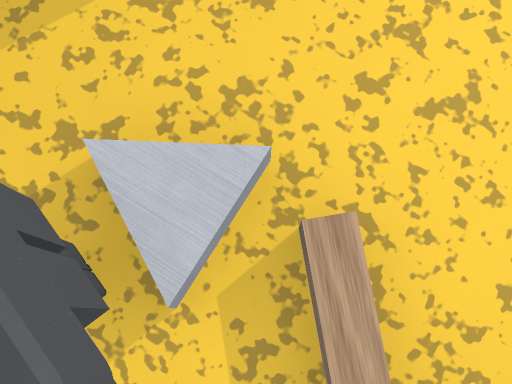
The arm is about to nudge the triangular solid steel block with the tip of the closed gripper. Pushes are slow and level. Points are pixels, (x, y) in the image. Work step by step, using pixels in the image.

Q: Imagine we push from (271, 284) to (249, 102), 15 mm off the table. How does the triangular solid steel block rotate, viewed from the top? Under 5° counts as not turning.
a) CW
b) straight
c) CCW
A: Center of mass: (177, 200)
Looking along the push, its line passes 34 mm right of the center of mass.
Pushing on the right turns it counterclockwise.
Answer: c
